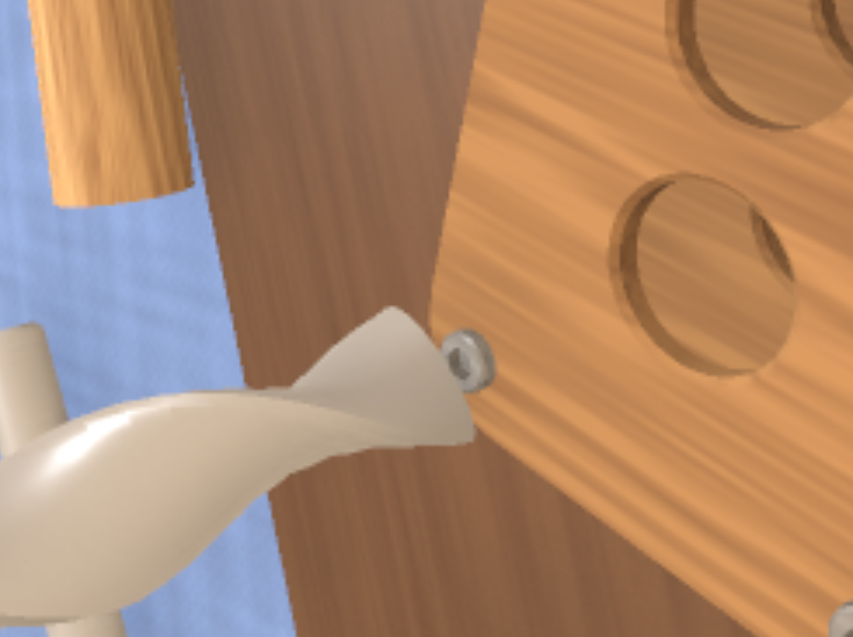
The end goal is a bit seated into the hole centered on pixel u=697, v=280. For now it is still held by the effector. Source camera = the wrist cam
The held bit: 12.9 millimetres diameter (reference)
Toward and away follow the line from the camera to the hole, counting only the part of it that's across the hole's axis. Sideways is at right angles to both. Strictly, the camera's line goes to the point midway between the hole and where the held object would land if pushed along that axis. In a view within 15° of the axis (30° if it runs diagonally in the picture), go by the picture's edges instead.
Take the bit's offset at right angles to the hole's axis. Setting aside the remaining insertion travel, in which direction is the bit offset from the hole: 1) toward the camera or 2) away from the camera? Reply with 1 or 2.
2

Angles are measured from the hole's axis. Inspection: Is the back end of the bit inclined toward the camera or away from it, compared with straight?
The back end is inclined 8° away from the camera.

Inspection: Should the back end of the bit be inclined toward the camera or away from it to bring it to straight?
The back end should be inclined 8° toward the camera.
